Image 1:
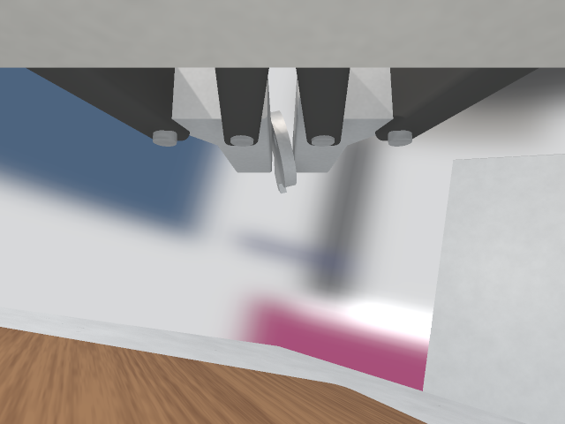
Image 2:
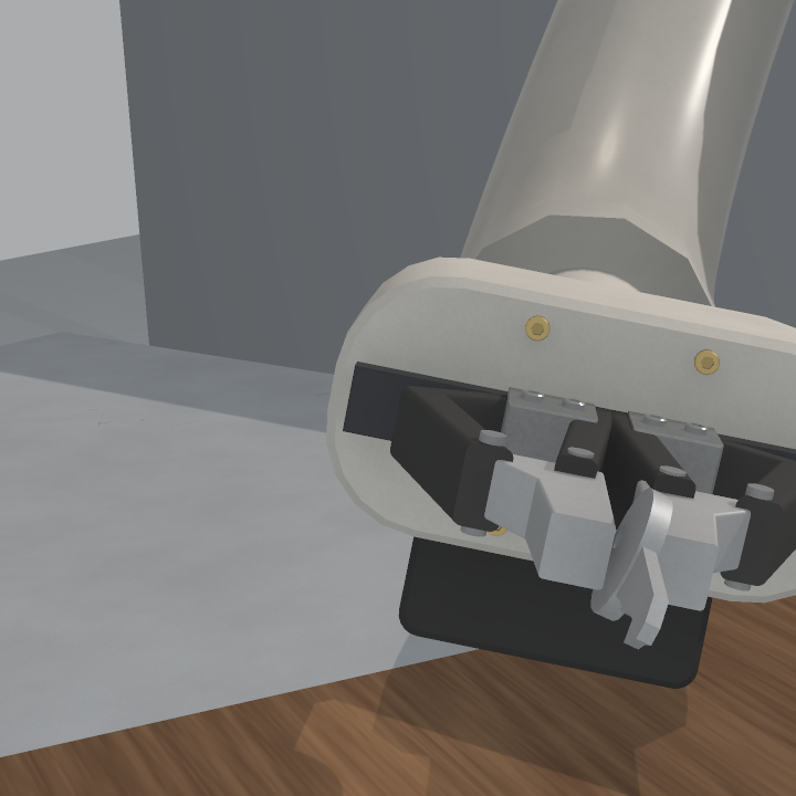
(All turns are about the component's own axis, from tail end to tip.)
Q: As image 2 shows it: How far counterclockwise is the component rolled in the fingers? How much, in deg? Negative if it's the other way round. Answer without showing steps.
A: -14.6
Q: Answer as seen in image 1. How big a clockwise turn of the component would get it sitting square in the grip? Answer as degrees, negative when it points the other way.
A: +14.6
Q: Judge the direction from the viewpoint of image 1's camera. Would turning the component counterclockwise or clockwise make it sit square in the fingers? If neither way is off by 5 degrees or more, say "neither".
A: Clockwise
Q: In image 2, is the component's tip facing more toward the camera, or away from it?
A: Toward
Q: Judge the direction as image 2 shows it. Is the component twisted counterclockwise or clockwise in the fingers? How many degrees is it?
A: Clockwise, 14.6 degrees
